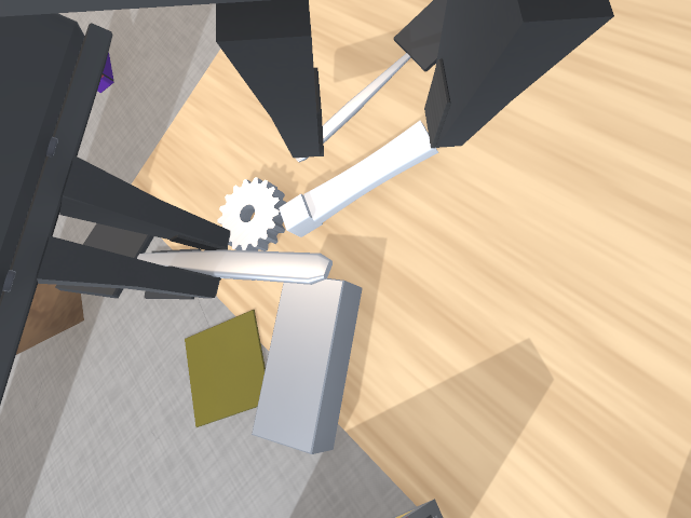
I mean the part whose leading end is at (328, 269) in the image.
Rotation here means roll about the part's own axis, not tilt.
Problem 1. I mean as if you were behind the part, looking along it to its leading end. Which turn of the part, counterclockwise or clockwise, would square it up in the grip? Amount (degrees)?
16.7° clockwise
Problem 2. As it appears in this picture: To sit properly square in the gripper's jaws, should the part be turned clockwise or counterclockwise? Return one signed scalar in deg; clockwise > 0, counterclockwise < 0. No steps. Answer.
-16.7
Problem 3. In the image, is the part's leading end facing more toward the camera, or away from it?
Toward
